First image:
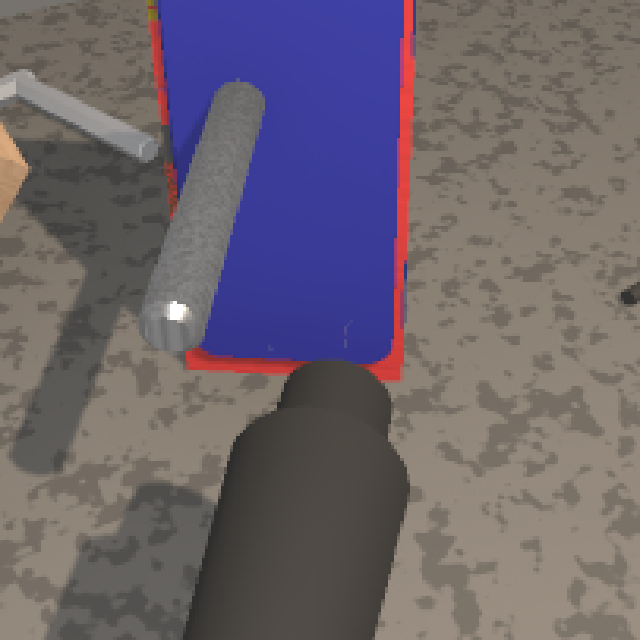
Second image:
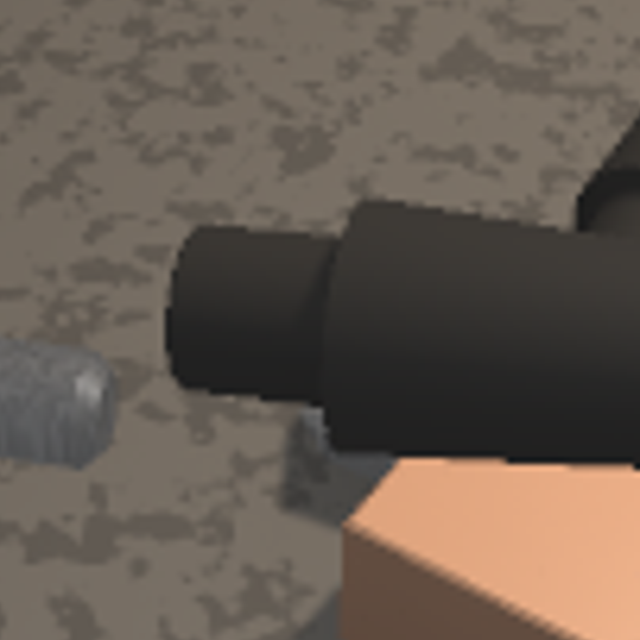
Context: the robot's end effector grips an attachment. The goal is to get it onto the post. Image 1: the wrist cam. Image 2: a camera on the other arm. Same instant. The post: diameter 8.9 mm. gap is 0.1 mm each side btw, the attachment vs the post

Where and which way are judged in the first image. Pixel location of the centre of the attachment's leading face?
(336, 402)
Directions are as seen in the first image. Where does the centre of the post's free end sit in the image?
(168, 335)
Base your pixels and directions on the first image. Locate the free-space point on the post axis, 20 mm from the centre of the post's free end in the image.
(132, 452)
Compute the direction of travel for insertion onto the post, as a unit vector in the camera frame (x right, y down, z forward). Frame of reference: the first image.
[0.09, -0.56, 0.82]
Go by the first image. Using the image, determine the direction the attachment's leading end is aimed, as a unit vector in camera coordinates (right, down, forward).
[0.17, -0.47, 0.87]
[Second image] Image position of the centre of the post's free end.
(107, 412)
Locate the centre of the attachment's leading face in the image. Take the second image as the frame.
(193, 306)
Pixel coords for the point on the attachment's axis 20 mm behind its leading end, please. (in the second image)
(419, 332)
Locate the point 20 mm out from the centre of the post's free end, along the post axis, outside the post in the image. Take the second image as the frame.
(380, 450)
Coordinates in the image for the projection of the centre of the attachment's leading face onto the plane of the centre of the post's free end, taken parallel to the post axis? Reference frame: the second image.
(181, 305)
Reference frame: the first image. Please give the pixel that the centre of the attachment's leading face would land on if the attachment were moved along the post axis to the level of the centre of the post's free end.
(337, 396)
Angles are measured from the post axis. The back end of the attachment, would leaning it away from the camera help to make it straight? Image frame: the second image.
Yes
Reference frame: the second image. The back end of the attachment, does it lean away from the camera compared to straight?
No
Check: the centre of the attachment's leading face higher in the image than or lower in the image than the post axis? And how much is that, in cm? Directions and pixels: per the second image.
Higher, 0.93 cm
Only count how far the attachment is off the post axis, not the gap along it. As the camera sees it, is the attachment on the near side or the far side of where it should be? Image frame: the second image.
the far side
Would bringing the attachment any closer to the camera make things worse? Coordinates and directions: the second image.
No
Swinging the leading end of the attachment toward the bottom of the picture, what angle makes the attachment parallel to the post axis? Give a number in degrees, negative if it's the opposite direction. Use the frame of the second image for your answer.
-0.6
